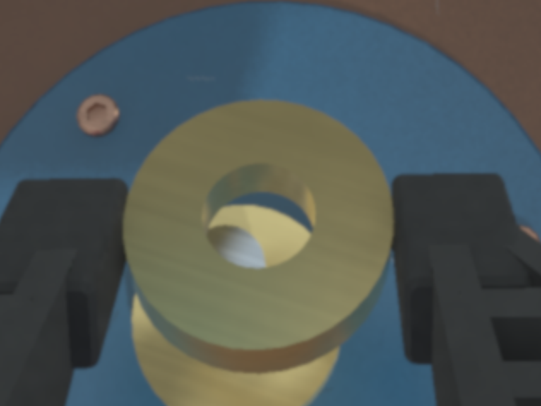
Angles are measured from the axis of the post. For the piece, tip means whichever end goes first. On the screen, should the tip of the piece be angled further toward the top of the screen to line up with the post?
Yes
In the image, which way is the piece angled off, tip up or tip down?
Tip down
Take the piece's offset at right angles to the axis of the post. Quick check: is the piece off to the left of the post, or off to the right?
It's off to the right.
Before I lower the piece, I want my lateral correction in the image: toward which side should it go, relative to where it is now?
The left.
